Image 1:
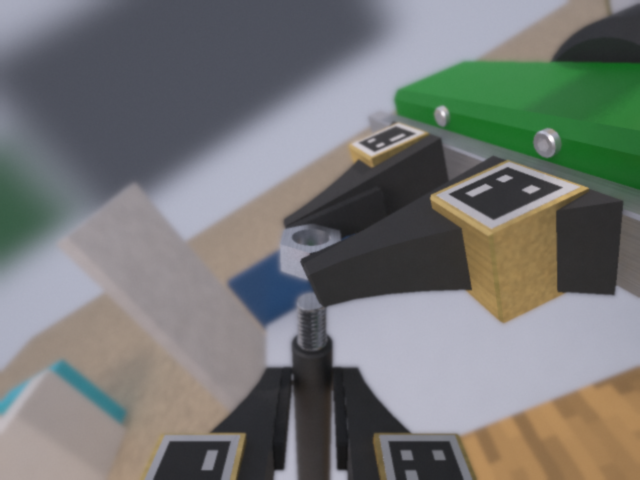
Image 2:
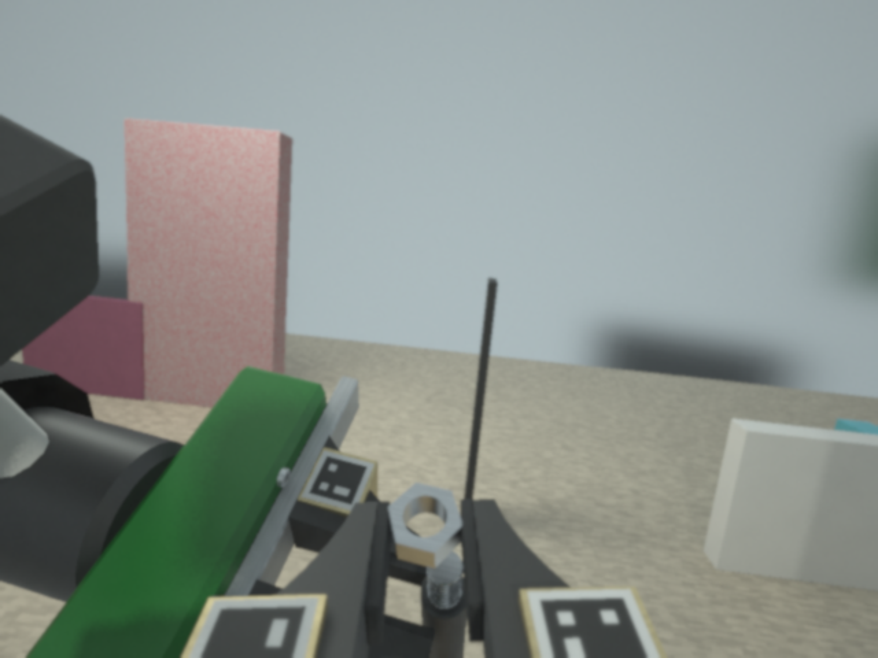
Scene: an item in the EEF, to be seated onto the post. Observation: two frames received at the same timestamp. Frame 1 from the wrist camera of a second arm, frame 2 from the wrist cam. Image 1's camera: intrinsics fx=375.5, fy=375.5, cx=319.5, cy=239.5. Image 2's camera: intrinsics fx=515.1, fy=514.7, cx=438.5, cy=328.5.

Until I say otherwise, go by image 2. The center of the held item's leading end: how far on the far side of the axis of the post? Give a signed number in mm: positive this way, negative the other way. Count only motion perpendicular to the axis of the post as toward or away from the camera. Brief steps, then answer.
Image 2: leading end at (425, 532), post at (444, 566)
Image 1: leading end at (310, 264), post at (311, 300)
Let g be the gap along the axis, d the offset away from image 2's camera, and s the offset to the right in image 2
s ≈ -3.9 mm
In image 2 it looks 6.0 mm out along the axis: 0.41 g + 0.91 d + 0.04 s = 6.0
In image 1 it looks 8.0 mm out along the axis: 0.82 g - 0.13 d + 0.56 s = 8.0
Solving: g = 12.6 mm, d = 1.1 mm
=> +1.1
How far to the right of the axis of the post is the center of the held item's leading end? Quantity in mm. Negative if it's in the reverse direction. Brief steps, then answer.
Leading end at (425, 532), post at (444, 566)
Gap along the axis ≈ 12.6 mm
Pushed straight on, it lands at (426, 561)
Its miss has a component of 18.1 px left
Scale that way ≈ 4.66 px/mm
Offset = 18.1 / 4.66 = 3.9 mm
=> -3.9
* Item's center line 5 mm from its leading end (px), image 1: (310, 244)
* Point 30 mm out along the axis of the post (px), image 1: (310, 184)
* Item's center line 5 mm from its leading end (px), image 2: (425, 520)
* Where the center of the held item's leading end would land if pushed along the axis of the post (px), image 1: (311, 310)
